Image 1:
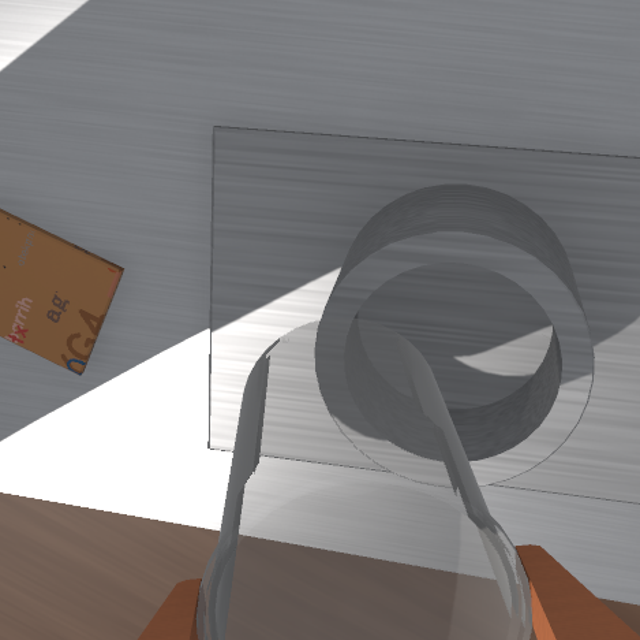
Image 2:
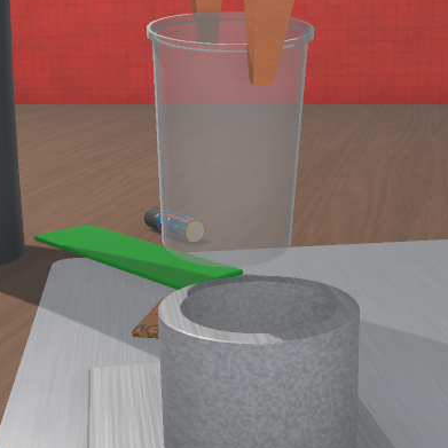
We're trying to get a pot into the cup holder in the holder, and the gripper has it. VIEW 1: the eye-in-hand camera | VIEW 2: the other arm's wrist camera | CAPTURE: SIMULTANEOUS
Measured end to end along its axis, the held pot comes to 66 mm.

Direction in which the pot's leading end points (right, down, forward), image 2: [0.00, 0.90, 0.44]
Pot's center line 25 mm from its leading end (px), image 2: (227, 163)
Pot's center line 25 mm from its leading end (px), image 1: (347, 473)
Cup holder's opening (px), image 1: (450, 365)
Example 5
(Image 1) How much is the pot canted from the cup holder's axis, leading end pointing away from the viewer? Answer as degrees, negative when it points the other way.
+1.5
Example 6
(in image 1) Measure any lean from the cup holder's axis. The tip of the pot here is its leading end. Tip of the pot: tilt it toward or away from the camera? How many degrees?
Toward, 1.5°
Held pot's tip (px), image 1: (340, 410)
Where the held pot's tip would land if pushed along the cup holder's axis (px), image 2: (227, 284)
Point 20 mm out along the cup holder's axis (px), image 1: (448, 406)
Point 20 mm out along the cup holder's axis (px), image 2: (257, 240)
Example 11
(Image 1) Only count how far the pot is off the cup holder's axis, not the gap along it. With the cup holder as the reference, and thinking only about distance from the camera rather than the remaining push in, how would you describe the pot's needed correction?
Closer to the camera
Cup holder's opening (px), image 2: (257, 305)
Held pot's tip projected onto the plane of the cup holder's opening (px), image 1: (350, 379)
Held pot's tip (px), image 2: (226, 238)
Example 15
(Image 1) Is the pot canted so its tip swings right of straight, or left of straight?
Left
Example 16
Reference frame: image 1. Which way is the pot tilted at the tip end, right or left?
Left
